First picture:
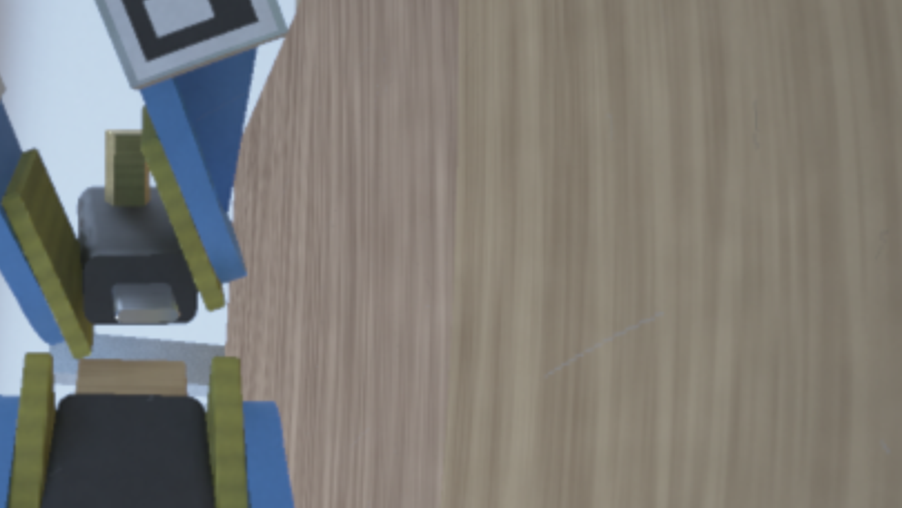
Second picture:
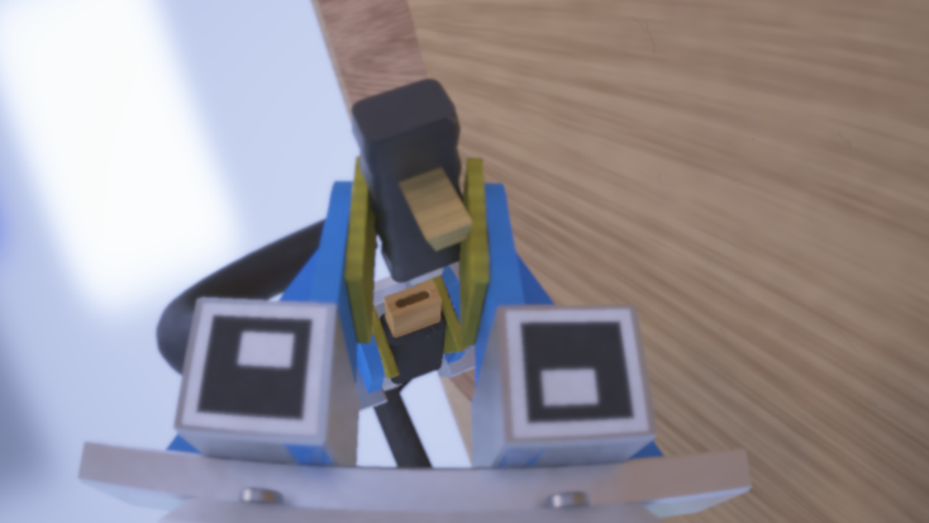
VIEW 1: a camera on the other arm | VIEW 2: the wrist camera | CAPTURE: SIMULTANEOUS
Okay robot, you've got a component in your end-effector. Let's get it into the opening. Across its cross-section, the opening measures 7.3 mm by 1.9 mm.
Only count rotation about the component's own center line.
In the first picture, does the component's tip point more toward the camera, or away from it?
toward
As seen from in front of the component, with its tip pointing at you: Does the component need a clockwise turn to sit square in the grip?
no
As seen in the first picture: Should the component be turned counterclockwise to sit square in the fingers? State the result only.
yes
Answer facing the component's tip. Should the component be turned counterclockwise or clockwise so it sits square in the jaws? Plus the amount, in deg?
counterclockwise, 22°
